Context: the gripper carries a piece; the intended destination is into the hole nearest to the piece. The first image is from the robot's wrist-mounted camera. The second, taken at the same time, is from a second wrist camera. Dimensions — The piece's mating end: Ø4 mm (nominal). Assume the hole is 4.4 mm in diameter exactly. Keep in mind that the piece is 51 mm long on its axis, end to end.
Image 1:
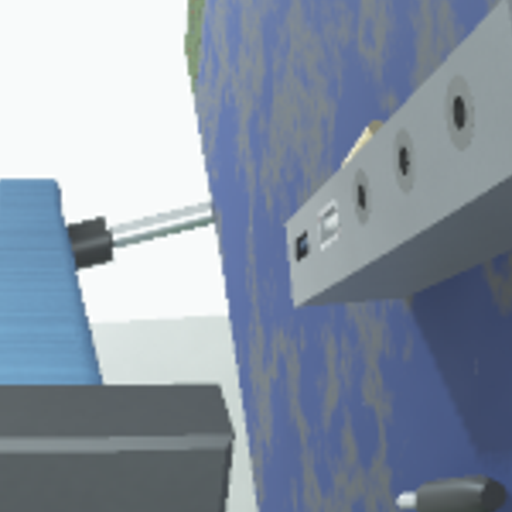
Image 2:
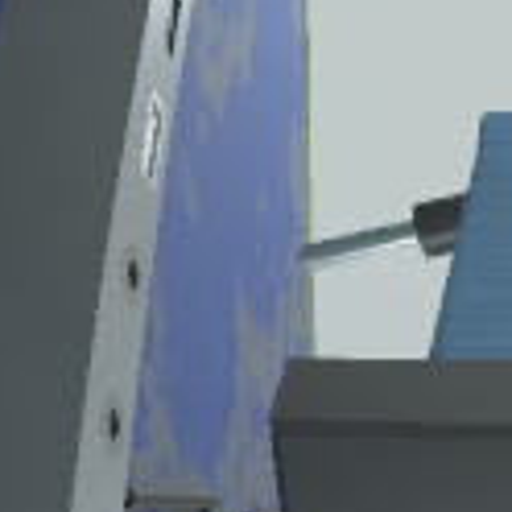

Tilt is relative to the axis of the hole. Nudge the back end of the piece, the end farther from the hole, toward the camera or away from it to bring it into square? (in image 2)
Away from it
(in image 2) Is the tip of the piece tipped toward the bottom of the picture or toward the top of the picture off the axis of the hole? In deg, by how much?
Down, 11°
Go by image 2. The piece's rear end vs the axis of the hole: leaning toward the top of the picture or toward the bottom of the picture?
Up
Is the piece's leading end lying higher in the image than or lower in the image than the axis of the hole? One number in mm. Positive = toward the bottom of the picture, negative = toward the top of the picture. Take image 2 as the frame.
-1
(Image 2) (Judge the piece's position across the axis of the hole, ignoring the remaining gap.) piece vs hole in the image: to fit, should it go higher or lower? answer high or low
low
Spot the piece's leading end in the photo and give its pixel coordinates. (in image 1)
[214, 211]
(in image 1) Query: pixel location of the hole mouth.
[361, 196]
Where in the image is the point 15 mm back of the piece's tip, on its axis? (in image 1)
[127, 234]
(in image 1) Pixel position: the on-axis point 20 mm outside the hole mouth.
[246, 204]
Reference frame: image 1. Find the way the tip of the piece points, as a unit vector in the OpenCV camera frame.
[0.97, -0.25, -0.08]
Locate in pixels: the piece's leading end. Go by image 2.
[301, 259]
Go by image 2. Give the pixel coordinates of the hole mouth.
[133, 273]
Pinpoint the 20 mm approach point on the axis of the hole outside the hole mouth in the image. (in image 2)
[265, 270]
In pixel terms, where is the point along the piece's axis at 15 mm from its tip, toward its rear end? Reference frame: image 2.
[401, 236]
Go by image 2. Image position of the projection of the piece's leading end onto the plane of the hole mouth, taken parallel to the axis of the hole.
[133, 264]
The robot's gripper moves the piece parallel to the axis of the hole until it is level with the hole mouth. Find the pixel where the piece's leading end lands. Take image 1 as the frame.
[360, 201]
